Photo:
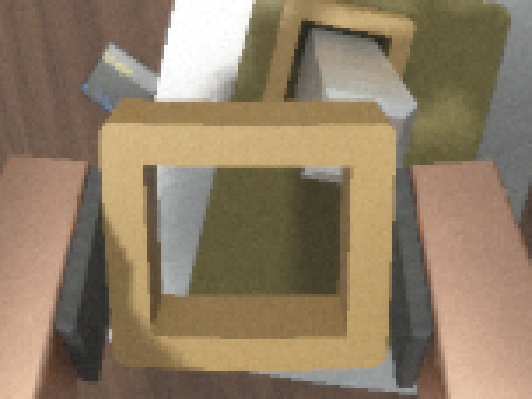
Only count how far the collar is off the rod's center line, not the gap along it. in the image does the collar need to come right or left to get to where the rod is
right
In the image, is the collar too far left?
Yes
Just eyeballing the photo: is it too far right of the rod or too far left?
It's too far left.
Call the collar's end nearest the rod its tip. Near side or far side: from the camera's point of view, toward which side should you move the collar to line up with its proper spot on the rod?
Far side
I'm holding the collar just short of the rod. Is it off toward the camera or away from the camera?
It's off toward the camera.
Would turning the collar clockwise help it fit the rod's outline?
Yes.
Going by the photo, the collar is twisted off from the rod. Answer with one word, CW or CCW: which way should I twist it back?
CW
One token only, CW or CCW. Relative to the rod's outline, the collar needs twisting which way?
CW
